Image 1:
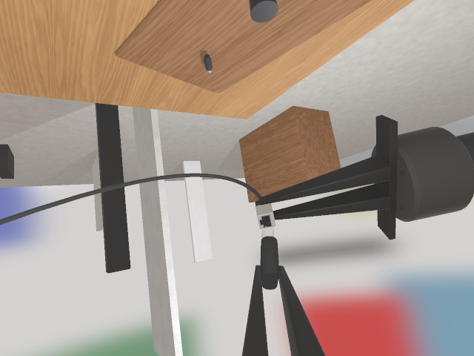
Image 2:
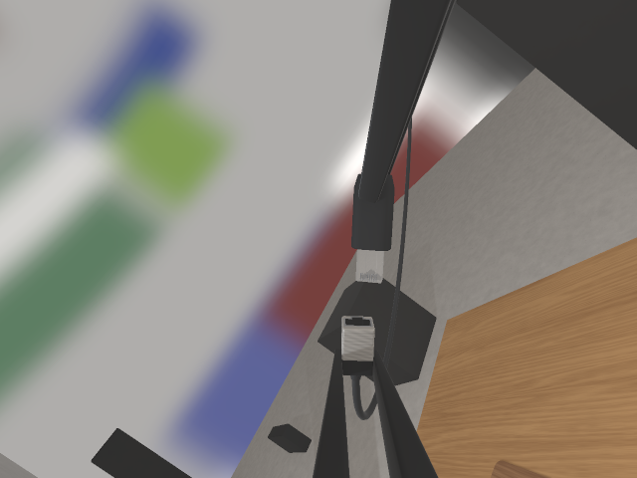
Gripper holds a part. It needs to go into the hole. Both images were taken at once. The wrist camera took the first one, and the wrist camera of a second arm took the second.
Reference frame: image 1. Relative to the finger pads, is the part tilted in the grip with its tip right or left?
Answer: Right
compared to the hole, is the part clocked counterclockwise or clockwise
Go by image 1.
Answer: clockwise
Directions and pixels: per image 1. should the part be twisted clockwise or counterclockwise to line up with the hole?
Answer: counterclockwise
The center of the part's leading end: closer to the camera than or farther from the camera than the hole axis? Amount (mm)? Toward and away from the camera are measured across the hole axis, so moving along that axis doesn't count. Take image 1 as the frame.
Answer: Closer, 4 mm
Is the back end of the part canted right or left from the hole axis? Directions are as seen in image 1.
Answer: Left
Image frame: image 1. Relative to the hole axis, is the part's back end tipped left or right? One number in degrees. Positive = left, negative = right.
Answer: 5.8
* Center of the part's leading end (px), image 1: (268, 232)
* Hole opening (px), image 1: (266, 221)
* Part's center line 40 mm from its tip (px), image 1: (269, 271)
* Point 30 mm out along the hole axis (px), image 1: (270, 244)
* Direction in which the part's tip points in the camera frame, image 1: [0.09, -0.44, 0.89]
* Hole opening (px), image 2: (357, 322)
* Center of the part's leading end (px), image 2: (369, 280)
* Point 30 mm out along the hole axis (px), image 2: (360, 261)
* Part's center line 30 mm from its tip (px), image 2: (372, 215)
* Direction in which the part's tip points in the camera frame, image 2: [-0.03, 0.99, 0.13]
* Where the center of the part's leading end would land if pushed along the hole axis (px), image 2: (367, 322)
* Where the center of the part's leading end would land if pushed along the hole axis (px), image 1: (265, 217)
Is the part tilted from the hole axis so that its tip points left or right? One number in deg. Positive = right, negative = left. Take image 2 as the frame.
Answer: -0.5
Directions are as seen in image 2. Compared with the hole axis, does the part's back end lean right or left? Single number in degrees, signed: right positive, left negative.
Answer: 0.5
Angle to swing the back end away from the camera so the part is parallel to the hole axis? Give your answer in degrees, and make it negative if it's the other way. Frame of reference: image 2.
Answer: -5.9
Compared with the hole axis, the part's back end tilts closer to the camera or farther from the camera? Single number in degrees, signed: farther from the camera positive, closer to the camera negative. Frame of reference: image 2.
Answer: 5.9
